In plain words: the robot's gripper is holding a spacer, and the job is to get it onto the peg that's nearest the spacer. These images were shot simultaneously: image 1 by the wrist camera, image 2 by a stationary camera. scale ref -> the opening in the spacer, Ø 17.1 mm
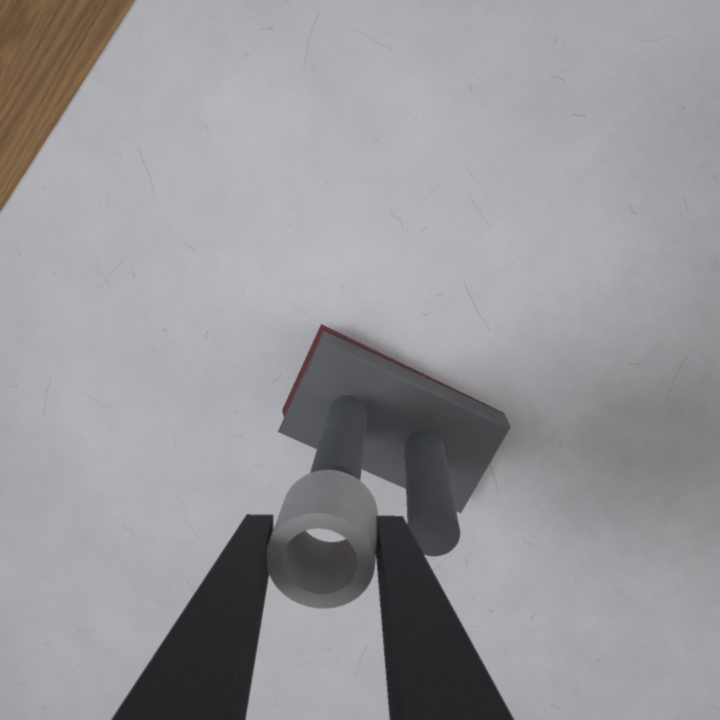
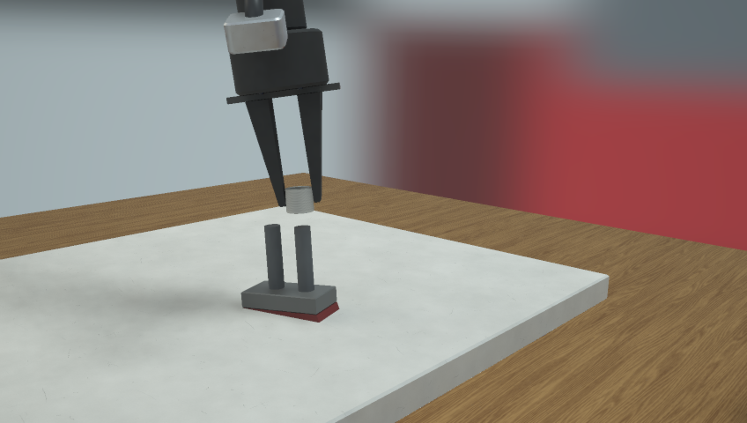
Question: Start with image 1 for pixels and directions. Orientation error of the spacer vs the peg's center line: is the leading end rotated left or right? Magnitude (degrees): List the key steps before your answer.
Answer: Leading end at (330, 513)
20 mm back along its center line: (321, 557)
If it were straight, that would be at (321, 557)
The difference has a component of 0.5 px left
At about 4.34 px/mm, that's 0.5 / 4.34 = 0.1 mm
Its tail end leans asin(0.1 / 20) = 0° that way
Final answer: 0°
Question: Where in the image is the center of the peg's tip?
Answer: (332, 488)
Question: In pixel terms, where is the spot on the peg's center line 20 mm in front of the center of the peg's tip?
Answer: (325, 526)
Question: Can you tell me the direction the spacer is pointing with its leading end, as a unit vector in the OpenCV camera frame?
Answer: [0.06, -0.27, 0.96]
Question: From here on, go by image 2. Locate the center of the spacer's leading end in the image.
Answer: (300, 211)
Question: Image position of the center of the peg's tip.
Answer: (302, 226)
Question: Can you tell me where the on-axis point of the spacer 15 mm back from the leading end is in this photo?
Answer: (299, 195)
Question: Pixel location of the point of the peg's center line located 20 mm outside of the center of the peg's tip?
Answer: (300, 205)
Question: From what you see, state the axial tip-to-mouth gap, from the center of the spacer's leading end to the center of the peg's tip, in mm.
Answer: 14.6
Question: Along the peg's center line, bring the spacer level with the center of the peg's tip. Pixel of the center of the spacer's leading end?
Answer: (301, 227)
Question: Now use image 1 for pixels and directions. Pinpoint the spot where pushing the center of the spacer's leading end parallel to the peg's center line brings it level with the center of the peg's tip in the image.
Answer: (335, 486)
